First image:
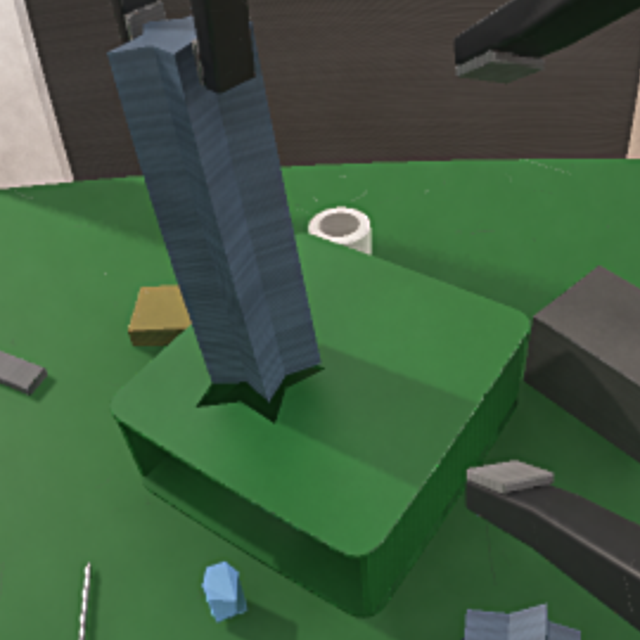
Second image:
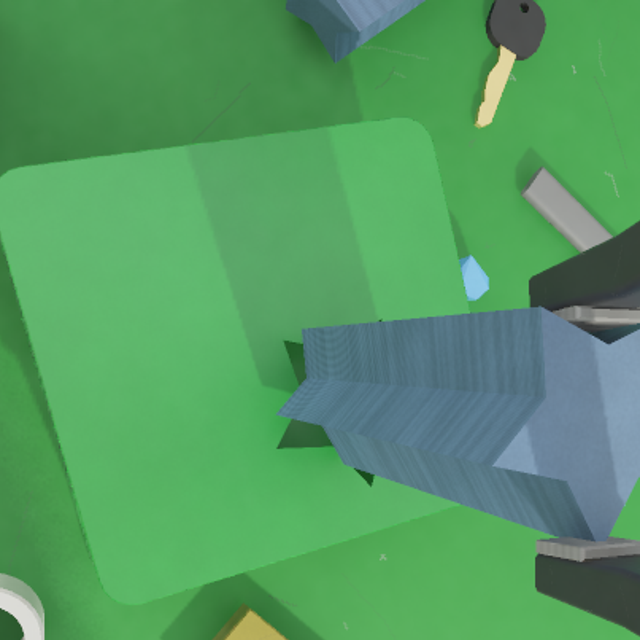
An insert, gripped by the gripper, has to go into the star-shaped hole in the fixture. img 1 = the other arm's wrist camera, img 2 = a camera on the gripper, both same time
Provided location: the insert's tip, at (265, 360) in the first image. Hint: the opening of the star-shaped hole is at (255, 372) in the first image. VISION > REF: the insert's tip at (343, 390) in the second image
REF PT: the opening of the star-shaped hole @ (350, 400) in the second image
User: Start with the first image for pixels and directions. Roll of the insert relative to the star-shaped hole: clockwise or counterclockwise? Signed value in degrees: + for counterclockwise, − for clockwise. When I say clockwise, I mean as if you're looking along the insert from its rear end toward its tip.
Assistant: -13

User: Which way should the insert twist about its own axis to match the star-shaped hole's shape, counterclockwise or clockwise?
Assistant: counterclockwise

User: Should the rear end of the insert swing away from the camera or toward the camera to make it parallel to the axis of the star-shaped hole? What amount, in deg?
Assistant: 4° toward

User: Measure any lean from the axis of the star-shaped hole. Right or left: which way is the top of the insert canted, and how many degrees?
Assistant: Left, 3 degrees

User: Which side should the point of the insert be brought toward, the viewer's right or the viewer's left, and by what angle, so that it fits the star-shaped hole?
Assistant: The viewer's left, 3°
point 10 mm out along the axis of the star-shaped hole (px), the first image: (251, 355)
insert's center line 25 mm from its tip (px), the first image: (251, 311)
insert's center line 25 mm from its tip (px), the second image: (373, 394)
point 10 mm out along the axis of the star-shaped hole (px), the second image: (361, 399)
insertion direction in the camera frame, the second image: [-0.37, -0.04, 0.93]
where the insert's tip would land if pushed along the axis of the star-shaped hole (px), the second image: (338, 391)
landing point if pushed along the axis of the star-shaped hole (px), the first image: (267, 371)

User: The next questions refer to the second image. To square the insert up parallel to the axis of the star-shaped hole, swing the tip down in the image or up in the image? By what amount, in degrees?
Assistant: 5° down

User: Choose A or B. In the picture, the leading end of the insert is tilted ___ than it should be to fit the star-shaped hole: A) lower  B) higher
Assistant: B

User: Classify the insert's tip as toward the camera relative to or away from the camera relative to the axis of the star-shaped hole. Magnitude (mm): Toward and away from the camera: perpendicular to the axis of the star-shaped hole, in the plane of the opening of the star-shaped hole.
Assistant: 3.6 mm toward

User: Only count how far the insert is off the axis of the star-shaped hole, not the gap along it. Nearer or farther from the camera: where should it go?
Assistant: farther
